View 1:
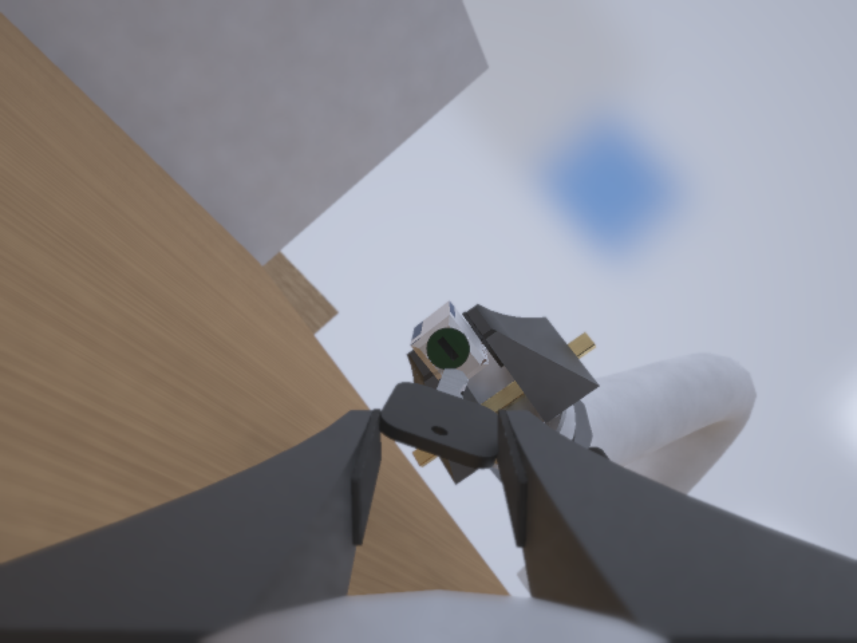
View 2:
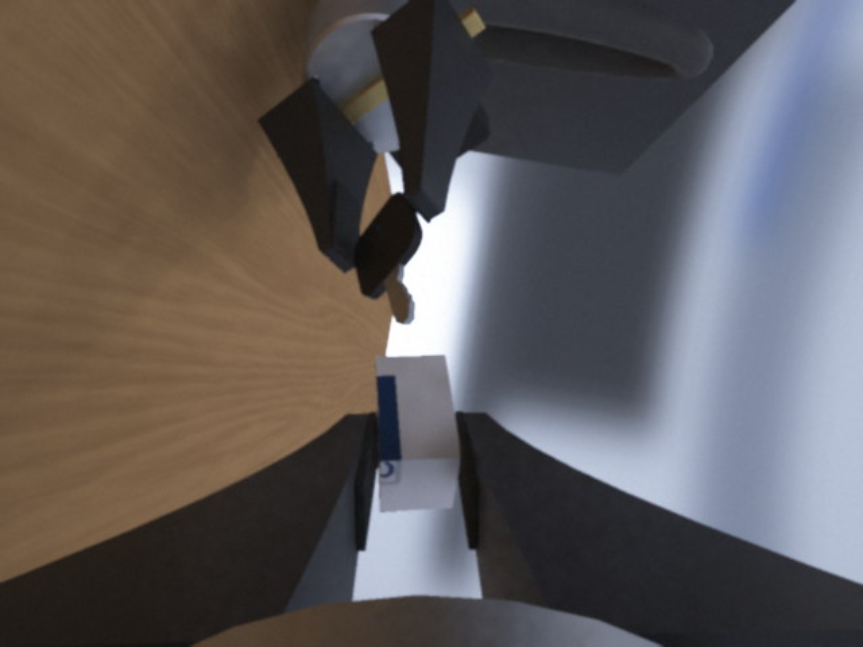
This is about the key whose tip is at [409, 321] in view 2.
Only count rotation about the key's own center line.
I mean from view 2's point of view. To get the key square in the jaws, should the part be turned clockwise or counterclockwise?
Clockwise
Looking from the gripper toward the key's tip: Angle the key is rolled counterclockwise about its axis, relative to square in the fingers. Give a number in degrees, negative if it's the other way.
-17
